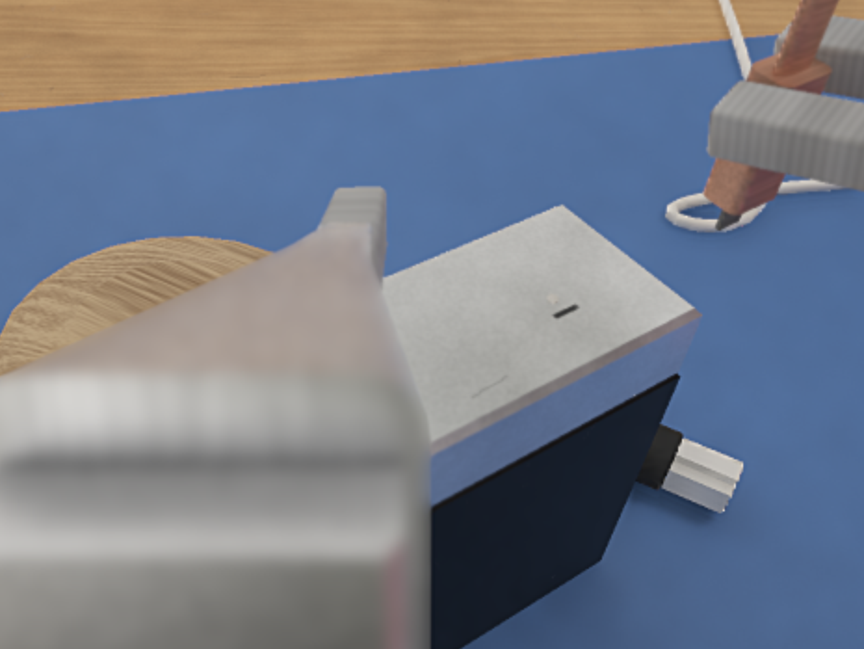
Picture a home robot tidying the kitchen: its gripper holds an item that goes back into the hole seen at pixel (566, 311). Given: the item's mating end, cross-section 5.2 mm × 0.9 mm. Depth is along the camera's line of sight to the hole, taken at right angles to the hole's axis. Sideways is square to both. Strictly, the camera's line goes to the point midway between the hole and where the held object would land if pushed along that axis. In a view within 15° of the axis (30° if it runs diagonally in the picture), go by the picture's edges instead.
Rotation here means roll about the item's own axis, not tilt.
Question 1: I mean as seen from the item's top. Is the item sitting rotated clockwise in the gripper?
yes
